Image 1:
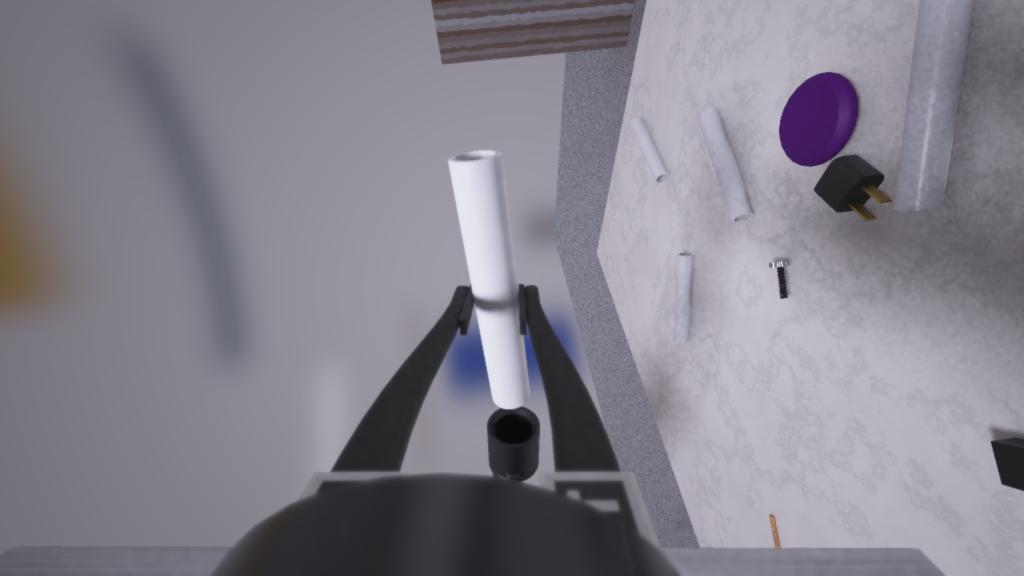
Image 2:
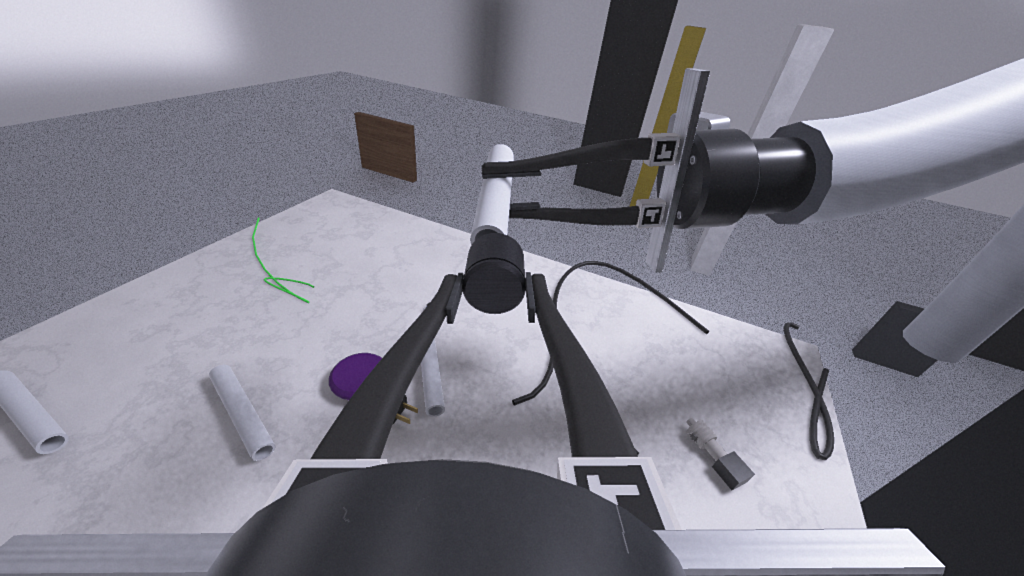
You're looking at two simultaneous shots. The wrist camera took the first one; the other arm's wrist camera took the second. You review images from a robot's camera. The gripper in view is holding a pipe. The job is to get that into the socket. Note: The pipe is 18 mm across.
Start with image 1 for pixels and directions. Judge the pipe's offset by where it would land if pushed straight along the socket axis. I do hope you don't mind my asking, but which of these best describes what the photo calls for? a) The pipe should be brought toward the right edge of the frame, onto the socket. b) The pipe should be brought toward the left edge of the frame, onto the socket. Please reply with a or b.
a

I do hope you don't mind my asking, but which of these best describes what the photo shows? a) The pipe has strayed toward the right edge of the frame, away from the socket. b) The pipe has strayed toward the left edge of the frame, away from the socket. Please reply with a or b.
b

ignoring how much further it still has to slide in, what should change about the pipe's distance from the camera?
make it closer

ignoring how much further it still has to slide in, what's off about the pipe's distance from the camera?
it's too far

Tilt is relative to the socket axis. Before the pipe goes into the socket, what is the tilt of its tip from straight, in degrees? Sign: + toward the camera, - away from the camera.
-2°

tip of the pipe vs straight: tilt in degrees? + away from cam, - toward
+2°

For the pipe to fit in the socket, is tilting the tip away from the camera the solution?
No

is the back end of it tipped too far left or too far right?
left

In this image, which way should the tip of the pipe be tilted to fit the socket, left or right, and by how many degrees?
Left, 6 degrees

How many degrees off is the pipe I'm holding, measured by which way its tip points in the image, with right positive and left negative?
6°
